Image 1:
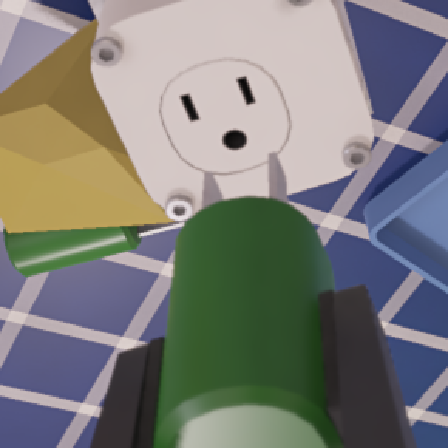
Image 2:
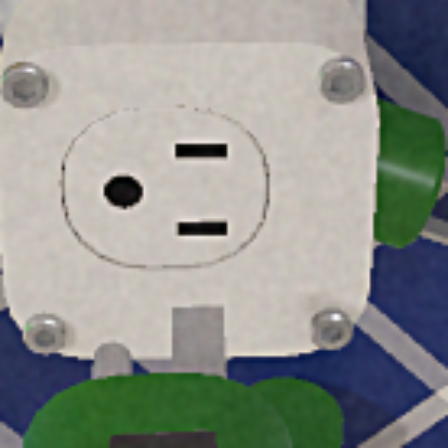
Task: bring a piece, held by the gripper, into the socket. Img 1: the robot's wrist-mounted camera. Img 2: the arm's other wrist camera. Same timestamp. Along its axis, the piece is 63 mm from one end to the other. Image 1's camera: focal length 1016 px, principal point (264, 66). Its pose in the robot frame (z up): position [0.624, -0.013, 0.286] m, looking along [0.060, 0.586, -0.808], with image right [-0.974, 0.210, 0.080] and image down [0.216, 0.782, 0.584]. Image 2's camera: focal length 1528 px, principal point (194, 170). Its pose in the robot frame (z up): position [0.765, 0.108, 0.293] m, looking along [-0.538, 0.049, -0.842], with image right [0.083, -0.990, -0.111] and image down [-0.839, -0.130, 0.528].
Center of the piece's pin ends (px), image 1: (254, 194)
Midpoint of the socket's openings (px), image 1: (225, 118)
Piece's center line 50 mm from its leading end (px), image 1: (254, 400)
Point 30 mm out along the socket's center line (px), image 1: (227, 203)
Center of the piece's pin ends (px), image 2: (159, 353)
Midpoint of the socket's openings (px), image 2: (165, 191)
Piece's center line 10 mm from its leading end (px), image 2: (158, 403)
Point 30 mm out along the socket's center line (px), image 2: (163, 323)
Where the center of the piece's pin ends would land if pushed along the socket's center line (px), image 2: (162, 222)
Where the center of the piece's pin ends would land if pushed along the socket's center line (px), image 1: (250, 113)
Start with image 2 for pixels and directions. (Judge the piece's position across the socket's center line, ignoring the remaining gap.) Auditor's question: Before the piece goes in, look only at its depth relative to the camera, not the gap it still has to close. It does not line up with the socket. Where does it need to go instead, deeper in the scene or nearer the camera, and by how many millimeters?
Nearer the camera, 5.3 mm
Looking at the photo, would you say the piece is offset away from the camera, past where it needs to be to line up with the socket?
Yes
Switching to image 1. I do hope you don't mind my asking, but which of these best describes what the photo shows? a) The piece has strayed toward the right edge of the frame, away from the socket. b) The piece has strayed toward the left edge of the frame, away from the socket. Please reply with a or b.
a
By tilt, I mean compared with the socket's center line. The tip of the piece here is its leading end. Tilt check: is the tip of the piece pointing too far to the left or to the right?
right
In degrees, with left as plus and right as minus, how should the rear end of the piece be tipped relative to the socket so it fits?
-2.0°
